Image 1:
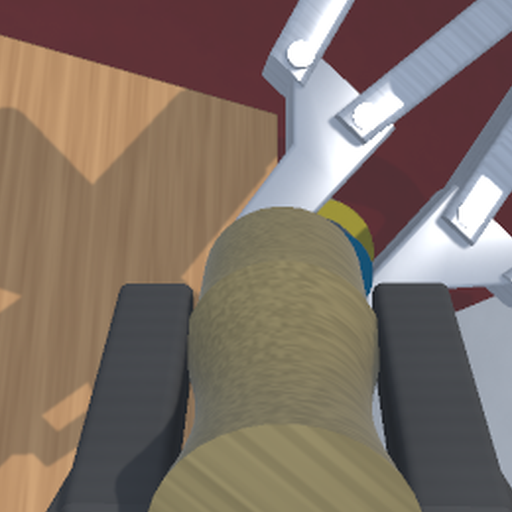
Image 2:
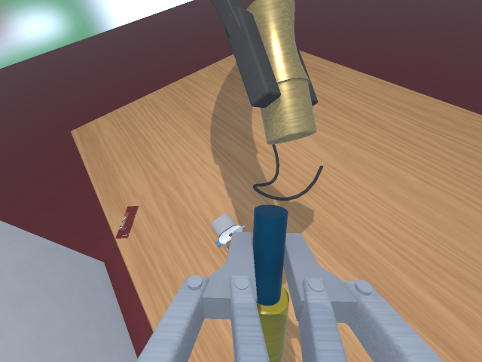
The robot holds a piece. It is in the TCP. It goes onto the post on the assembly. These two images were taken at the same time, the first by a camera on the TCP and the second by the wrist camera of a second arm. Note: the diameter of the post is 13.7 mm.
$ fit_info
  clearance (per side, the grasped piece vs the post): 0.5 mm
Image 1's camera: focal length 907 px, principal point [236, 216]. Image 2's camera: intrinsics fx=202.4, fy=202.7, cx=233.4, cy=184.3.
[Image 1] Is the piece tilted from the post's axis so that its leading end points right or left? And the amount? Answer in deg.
left, 1 degree

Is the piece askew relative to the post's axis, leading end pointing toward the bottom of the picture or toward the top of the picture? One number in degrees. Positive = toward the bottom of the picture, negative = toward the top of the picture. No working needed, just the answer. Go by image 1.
-18

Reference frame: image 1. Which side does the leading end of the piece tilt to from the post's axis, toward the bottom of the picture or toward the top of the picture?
up

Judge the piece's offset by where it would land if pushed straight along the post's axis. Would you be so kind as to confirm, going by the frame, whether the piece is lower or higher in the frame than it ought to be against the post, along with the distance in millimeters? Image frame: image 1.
Higher, 2.5 mm

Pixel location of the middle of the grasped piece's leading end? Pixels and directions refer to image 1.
[282, 279]

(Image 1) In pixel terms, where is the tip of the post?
[327, 274]

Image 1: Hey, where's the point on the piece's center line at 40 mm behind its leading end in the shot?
[283, 492]

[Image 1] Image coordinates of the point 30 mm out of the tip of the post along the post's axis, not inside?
[337, 301]

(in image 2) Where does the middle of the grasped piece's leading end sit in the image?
[291, 138]

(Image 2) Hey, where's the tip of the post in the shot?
[270, 210]

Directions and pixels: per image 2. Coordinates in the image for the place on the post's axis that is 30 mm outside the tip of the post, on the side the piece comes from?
[275, 134]

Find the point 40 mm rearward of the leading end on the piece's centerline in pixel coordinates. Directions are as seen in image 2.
[270, 32]

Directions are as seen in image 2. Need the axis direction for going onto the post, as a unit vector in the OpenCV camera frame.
[-0.01, 0.97, 0.26]

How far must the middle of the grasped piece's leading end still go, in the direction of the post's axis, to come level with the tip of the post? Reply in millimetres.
28.6 mm

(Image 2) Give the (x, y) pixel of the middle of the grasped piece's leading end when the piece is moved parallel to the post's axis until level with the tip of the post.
[285, 208]

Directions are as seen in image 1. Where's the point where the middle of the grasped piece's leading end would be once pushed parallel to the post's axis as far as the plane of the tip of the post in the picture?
[284, 258]

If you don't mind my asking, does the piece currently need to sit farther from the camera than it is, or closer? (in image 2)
closer

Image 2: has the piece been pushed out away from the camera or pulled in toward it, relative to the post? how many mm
pushed out away from the camera, 3.9 mm

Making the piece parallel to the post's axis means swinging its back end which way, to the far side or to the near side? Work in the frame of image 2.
near side
